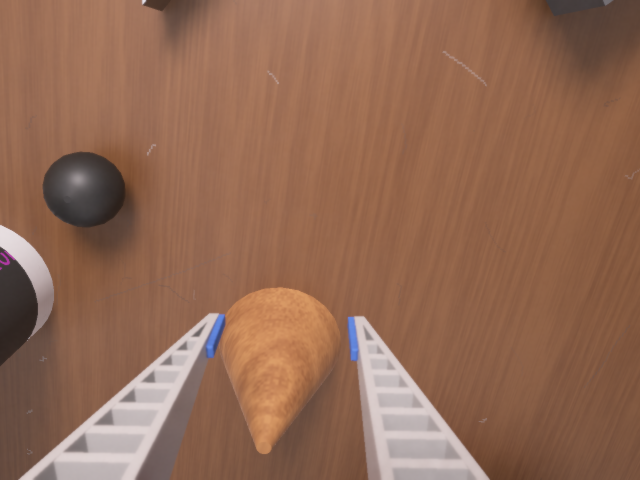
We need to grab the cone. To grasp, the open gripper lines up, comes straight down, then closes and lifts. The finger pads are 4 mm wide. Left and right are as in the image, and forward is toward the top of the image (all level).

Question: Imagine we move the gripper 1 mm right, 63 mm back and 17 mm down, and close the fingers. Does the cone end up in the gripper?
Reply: No
